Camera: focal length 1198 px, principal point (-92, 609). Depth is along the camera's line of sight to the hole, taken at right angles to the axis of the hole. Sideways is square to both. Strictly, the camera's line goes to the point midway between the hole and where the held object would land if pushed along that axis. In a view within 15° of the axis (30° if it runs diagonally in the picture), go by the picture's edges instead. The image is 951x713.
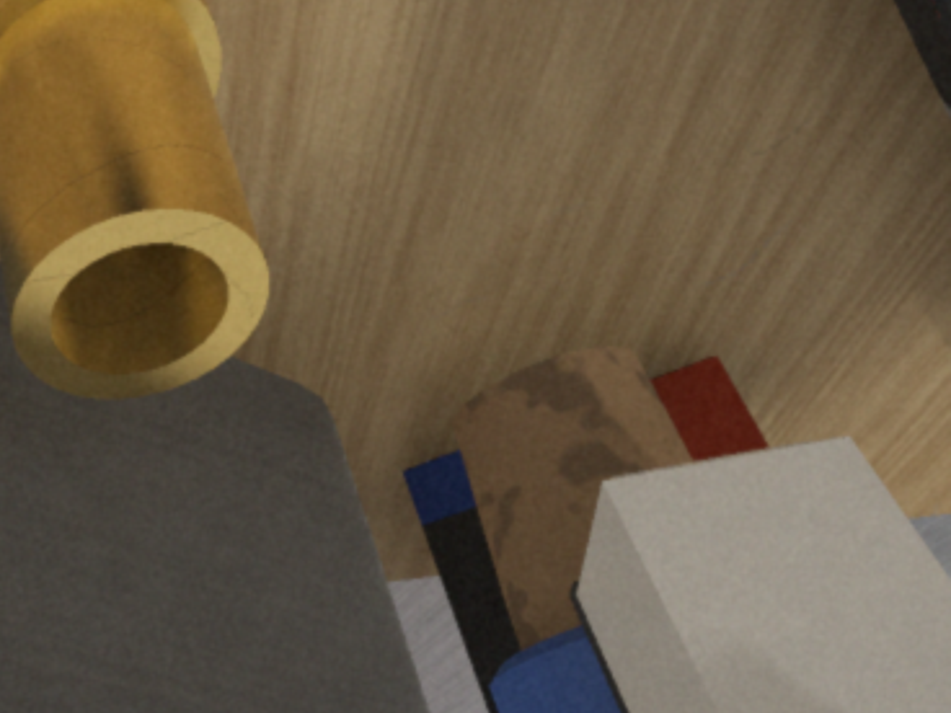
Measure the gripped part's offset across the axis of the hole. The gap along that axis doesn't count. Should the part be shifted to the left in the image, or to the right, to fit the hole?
It should be shifted to the left.

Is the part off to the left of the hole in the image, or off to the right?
It's off to the right.

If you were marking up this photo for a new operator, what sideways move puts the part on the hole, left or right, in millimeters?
Left, 25.4 mm

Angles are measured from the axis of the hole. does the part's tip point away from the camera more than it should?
no

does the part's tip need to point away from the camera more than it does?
yes
